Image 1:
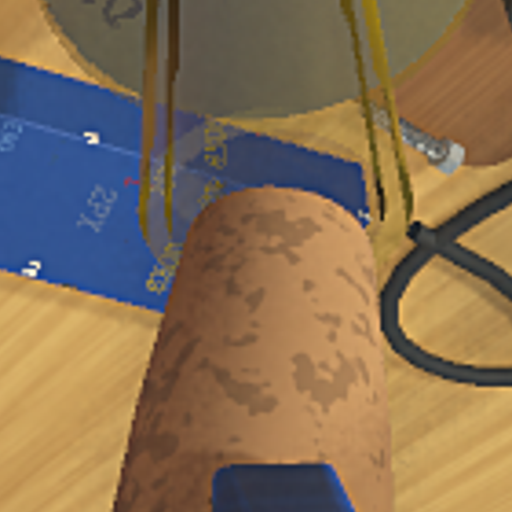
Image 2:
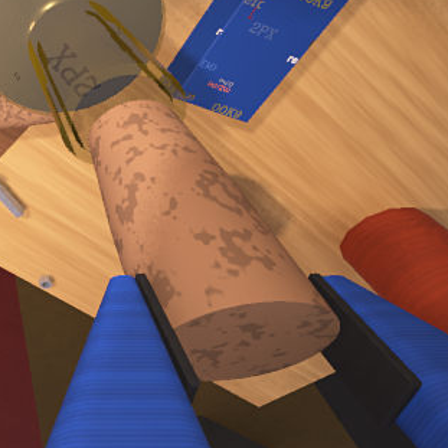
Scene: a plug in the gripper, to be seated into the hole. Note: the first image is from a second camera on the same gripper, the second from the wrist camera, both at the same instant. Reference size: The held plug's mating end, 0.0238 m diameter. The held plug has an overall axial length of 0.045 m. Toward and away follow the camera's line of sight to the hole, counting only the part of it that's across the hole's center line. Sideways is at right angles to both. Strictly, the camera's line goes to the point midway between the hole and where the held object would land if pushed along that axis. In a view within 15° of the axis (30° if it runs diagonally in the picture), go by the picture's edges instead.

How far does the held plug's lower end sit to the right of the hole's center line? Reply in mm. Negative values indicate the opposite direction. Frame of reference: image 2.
0.0
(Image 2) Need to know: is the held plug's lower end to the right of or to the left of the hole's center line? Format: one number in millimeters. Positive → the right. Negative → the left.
0.0
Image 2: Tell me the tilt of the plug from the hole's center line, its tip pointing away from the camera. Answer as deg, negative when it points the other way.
-6
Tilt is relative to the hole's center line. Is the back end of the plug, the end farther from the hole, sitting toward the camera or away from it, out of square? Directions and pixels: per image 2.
Away from it
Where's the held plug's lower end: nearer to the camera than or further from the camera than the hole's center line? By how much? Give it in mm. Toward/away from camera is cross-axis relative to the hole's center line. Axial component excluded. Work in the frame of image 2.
Nearer, 0.1 mm
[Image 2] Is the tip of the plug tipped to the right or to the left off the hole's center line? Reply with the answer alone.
Right
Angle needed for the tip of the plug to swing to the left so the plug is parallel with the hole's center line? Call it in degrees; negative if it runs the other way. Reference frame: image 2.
4
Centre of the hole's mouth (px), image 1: (274, 212)
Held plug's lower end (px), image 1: (278, 255)
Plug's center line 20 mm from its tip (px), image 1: (263, 411)
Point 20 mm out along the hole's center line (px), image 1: (285, 358)
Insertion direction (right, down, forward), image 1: [0.03, -0.63, 0.77]
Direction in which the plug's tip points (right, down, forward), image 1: [0.15, -0.62, 0.77]
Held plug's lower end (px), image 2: (132, 134)
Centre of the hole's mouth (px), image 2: (122, 118)
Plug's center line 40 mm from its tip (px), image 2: (224, 313)
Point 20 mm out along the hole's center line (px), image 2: (158, 174)
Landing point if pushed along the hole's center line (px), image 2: (122, 118)
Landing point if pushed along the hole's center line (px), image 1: (275, 212)
